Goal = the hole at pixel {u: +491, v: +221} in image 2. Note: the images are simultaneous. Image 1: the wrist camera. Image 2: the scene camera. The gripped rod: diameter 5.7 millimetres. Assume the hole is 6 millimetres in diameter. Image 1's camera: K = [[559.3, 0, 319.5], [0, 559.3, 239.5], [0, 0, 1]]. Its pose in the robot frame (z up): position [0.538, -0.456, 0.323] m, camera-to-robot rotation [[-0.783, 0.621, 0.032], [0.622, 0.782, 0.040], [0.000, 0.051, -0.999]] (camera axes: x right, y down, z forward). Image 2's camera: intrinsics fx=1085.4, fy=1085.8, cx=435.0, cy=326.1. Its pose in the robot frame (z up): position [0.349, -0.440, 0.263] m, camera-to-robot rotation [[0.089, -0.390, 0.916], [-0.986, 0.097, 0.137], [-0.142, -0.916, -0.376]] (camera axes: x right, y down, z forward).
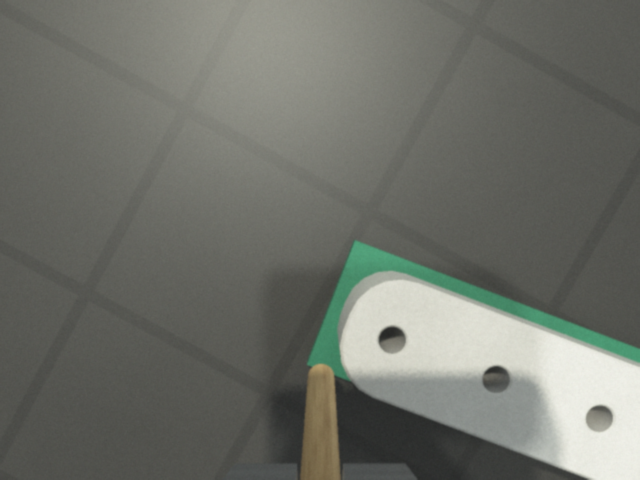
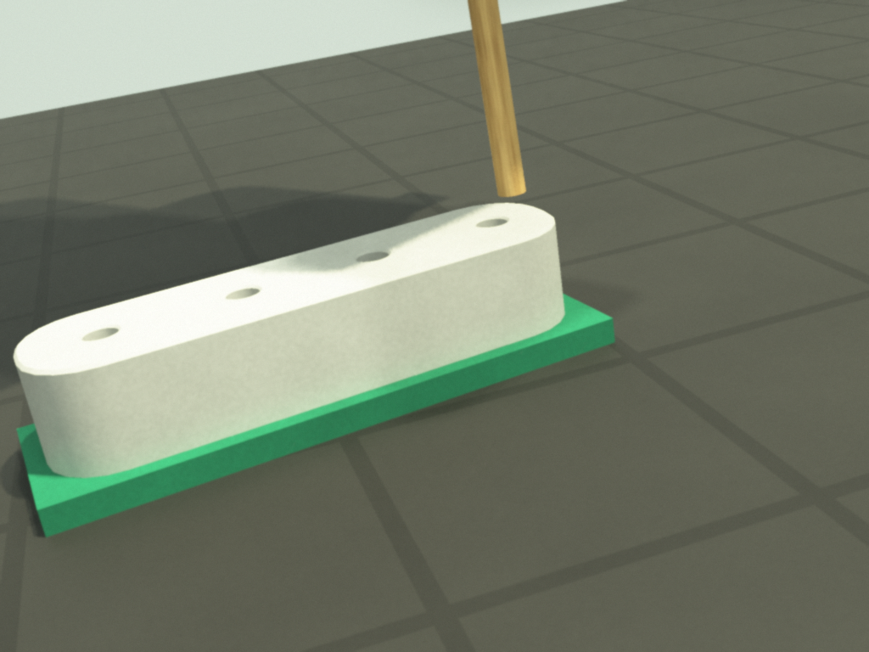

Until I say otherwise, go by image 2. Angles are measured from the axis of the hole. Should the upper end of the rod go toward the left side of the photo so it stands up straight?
No
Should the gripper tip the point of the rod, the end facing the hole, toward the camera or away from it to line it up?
Away from it
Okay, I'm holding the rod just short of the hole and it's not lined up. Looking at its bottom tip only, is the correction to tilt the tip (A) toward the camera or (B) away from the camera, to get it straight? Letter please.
B
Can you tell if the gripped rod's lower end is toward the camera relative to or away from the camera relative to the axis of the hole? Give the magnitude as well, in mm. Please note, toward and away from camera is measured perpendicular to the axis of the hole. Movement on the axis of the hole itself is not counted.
away, 16.7 mm
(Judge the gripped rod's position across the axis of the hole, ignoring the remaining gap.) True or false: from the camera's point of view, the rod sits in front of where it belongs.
False
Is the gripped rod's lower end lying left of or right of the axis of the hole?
right
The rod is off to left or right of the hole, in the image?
Right
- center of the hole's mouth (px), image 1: (392, 340)
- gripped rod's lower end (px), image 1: (321, 376)
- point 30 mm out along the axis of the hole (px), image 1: (416, 383)
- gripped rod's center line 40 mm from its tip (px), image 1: (320, 470)
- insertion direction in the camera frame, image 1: [0.00, -0.05, 1.00]
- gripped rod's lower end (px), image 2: (511, 192)
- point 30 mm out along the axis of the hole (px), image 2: (470, 59)
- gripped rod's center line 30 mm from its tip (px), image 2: (488, 40)
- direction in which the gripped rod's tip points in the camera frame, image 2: [0.17, 0.92, 0.34]
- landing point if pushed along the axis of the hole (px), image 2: (512, 194)
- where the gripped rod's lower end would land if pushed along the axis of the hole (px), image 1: (321, 376)
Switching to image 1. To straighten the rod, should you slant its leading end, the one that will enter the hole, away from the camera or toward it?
away
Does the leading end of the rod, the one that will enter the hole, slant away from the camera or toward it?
toward
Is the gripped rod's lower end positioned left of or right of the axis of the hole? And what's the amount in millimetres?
left, 16.9 mm
